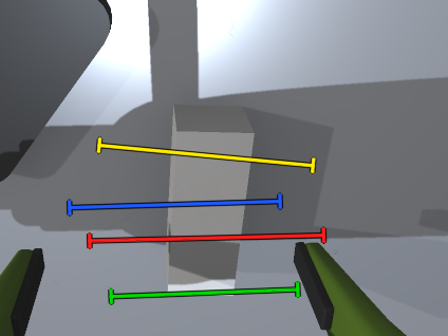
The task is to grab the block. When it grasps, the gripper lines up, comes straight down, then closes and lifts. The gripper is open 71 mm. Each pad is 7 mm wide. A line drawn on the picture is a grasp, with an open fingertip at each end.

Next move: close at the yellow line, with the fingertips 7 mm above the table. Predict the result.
It's held firmly, and lifts cleanly.
